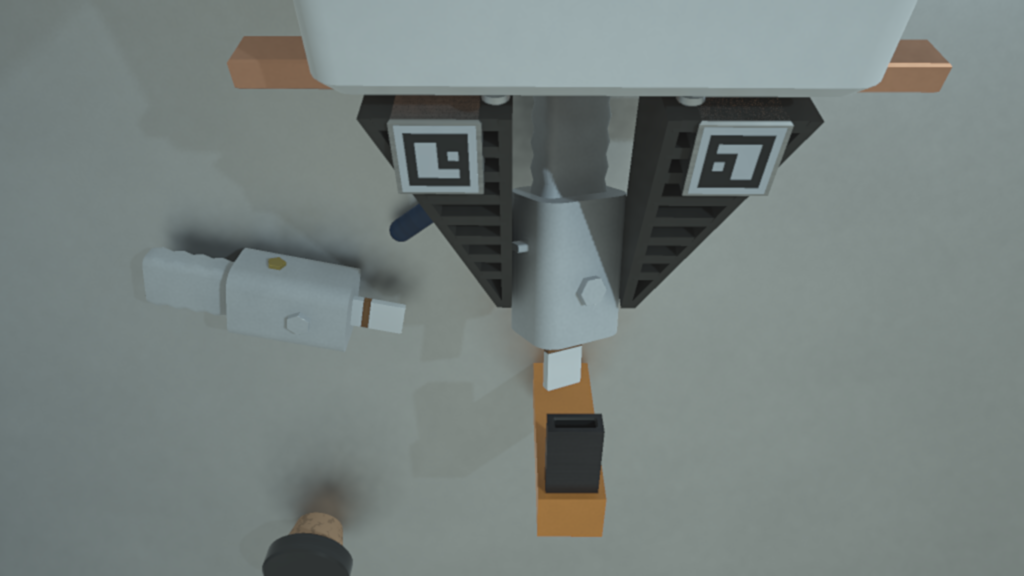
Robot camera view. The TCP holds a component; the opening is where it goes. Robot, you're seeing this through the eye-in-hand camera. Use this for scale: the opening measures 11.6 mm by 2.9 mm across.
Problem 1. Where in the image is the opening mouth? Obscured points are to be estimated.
(575, 422)
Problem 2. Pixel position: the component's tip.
(561, 384)
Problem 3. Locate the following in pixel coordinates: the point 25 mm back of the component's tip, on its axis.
(564, 301)
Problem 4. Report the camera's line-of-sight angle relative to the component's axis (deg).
61
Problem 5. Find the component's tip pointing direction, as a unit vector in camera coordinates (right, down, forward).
[-0.01, 0.94, 0.35]
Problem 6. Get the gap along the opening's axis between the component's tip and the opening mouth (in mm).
9.9
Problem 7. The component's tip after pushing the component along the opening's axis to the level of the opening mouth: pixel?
(560, 410)
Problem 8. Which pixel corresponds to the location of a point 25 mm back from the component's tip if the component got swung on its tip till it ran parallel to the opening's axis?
(565, 312)
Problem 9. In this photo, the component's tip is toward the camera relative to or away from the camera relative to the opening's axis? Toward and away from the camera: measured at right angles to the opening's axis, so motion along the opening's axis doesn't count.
away
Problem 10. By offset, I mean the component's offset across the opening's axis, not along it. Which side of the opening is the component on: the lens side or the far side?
the far side
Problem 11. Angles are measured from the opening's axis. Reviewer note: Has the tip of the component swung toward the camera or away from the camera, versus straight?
The tip has swung 14° toward the camera.
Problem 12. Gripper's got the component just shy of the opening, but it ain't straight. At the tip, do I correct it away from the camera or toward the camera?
Away
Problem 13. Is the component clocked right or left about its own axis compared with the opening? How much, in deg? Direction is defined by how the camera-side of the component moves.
30 degrees right
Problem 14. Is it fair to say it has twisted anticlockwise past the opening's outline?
Yes
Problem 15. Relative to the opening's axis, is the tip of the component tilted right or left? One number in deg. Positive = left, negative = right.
-1
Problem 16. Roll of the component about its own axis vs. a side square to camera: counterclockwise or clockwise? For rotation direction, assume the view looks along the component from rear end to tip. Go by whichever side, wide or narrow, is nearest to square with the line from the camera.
counterclockwise
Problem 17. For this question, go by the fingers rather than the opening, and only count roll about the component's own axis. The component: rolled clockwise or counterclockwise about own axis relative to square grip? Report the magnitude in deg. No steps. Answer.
30 degrees counterclockwise
